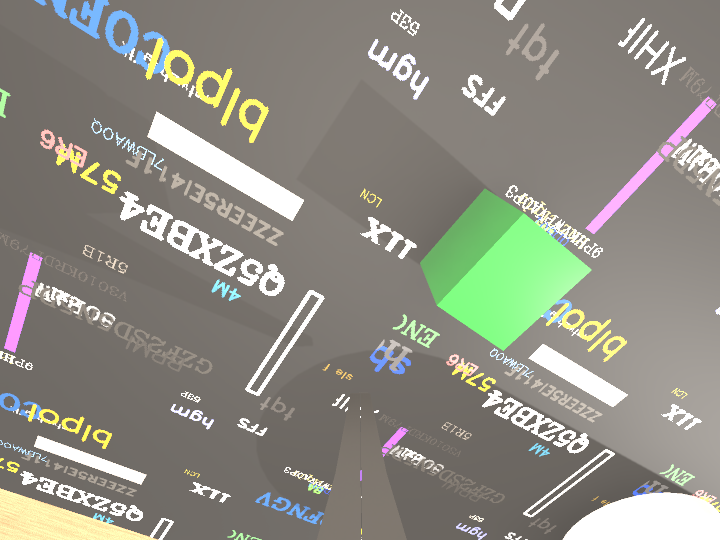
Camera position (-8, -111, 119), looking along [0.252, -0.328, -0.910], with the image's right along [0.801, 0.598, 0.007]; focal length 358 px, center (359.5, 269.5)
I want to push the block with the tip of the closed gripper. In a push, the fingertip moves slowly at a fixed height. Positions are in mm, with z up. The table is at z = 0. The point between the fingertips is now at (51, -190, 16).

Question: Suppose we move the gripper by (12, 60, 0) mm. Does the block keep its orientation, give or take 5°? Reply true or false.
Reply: false

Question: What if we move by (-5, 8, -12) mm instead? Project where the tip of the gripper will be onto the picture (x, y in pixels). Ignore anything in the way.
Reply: (362, 355)

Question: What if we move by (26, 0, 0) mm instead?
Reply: (413, 426)

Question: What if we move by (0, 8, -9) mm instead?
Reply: (371, 366)
